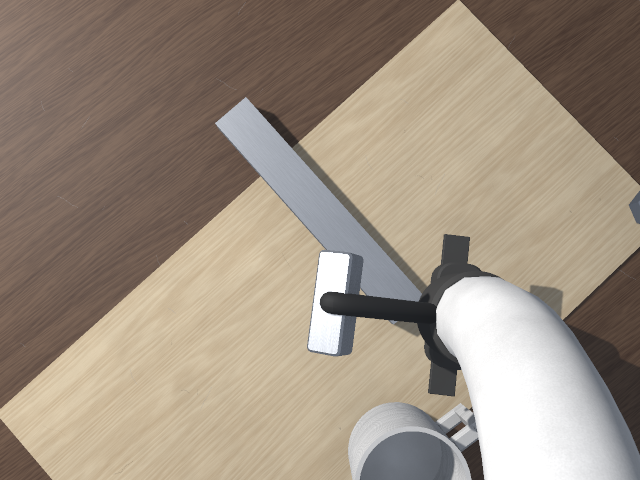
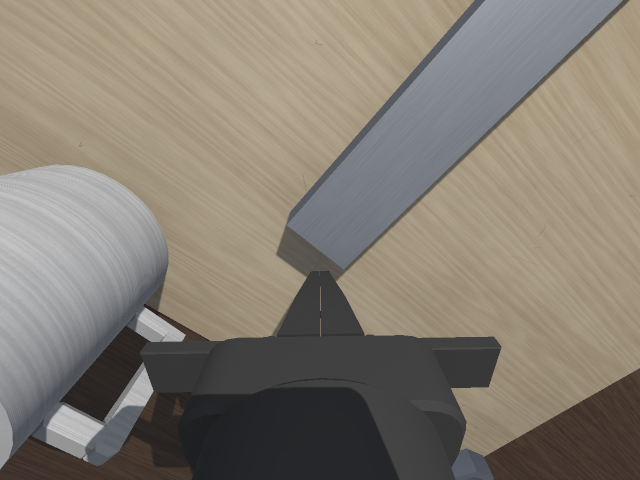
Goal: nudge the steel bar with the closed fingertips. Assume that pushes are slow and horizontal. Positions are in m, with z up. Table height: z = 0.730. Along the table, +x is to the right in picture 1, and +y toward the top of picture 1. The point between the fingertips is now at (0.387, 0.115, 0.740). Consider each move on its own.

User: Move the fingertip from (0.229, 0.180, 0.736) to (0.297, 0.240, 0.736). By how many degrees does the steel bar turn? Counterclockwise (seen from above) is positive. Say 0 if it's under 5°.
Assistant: -28

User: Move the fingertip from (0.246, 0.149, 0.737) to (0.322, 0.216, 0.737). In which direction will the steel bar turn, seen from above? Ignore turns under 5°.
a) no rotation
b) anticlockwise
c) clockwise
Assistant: b

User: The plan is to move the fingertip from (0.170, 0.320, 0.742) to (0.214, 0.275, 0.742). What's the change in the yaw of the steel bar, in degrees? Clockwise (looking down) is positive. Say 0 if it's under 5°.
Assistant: 0

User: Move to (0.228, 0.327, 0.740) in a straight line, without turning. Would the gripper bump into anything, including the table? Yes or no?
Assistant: Yes
